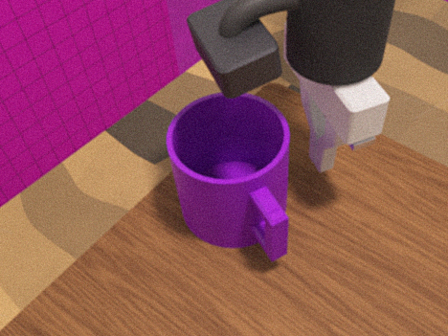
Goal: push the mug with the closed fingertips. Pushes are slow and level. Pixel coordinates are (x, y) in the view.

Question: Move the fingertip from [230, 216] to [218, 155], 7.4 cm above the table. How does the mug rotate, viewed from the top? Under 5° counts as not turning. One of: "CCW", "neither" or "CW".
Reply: CW
